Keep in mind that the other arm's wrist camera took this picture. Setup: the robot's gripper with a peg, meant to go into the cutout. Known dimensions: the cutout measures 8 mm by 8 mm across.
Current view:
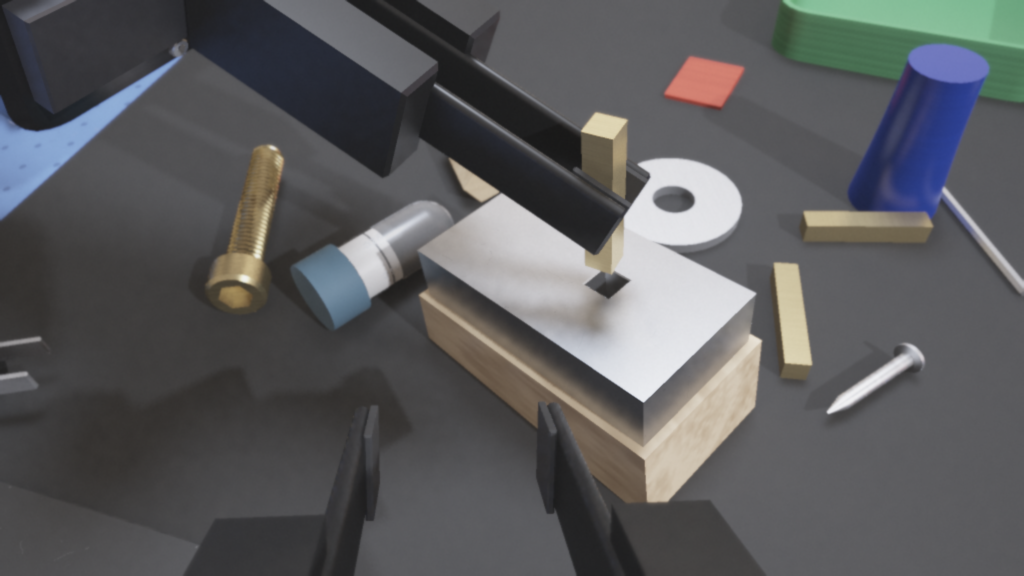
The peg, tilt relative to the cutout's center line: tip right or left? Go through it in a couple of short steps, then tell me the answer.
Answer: Tip at [604, 260]
30 mm back along its center line: [604, 161]
If it were straight, that would be at [599, 156]
The difference has a component of 4.4 px right
At about 4.74 px/mm, that's 4.4 / 4.74 = 0.9 mm
Its rear end leans asin(0.9 / 30) = 2° that way, so its tip points left
Answer: left

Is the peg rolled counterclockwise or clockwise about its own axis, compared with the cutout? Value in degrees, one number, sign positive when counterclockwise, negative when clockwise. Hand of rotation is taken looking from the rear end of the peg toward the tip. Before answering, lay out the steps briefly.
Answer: Across its tip, its midline runs from [591, 256] to [617, 264]
Matched to the cutout, that would run from [593, 253] to [615, 267]
So it's rolled about 16° counterclockwise
Answer: 16

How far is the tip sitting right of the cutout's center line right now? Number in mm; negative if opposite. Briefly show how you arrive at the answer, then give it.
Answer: Tip at [604, 260], cutout at [606, 281]
Gap along the axis ≈ 6.7 mm
Pushed straight in, it lands at [605, 280]
Its miss has a component of 1.8 px left
Scale that way ≈ 4.06 px/mm
Offset = 1.8 / 4.06 = 0.4 mm
Answer: -0.4

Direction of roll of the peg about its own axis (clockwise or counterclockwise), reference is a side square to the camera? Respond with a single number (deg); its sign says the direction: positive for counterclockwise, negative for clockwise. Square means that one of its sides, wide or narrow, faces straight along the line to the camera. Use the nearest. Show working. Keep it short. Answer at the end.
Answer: Across its tip, its midline runs from [591, 256] to [617, 264]
Square to the camera, that would run from [589, 260] to [618, 260]
So it's rolled about 24° clockwise
Answer: -24

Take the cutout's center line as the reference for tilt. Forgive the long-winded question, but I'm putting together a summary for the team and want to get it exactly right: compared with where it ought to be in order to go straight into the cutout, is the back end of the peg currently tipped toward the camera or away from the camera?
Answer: Toward

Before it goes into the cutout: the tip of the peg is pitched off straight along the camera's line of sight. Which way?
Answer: Away from the lens

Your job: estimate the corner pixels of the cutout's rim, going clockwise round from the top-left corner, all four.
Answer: [584, 283], [605, 266], [629, 280], [608, 298]

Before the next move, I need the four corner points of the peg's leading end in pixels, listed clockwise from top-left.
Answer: [597, 247], [623, 255], [611, 274], [584, 265]

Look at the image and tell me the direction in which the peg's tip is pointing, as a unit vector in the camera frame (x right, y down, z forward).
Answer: [0.09, 0.68, 0.73]

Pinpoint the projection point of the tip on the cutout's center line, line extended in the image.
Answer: [606, 261]

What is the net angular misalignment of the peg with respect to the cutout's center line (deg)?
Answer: 4°
